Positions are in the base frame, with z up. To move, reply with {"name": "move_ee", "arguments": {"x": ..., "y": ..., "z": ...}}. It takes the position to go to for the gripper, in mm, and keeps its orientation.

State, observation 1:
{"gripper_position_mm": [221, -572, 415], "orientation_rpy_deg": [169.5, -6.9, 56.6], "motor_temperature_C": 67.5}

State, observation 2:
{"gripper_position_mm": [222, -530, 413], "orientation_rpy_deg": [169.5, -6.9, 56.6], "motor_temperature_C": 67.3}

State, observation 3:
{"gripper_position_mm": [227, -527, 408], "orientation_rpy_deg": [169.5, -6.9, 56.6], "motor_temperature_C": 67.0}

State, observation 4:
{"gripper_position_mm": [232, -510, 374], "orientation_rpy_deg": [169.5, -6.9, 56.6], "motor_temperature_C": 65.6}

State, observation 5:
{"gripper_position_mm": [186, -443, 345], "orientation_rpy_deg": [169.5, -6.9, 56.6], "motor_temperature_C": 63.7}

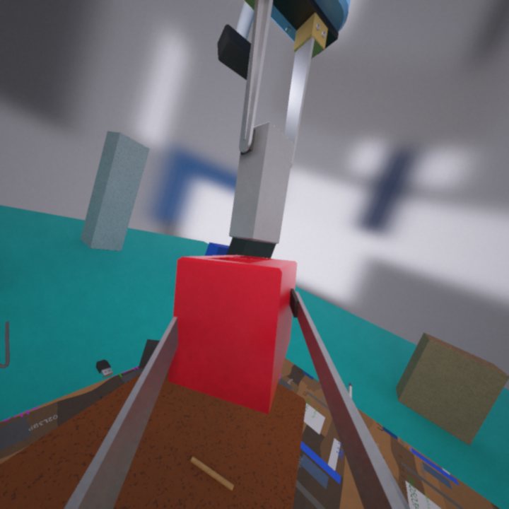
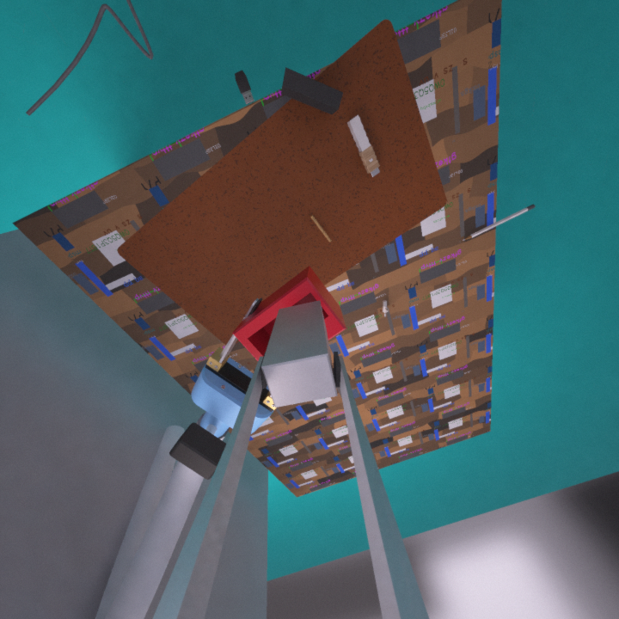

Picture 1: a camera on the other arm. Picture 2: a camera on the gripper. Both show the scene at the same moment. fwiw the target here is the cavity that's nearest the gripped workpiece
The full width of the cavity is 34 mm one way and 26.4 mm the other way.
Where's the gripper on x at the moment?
186 mm
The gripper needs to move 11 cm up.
{"name": "move_ee", "arguments": {"x": 186, "y": -443, "z": 455}}
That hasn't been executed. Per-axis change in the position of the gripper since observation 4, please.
[-46, 67, -29]
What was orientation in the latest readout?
[169.5, -6.9, 56.6]
